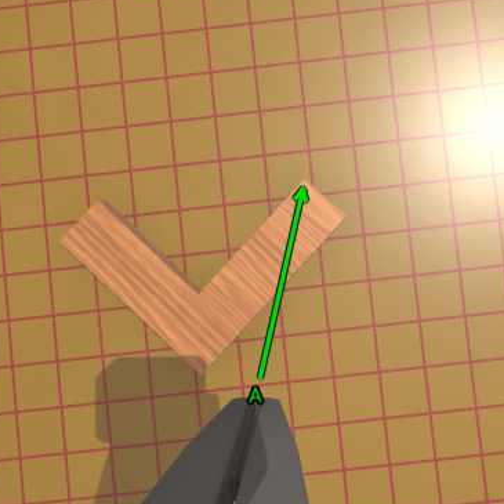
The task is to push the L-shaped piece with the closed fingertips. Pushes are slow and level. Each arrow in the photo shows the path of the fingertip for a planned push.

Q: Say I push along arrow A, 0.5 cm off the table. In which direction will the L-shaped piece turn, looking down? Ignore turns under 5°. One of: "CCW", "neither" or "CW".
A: CCW
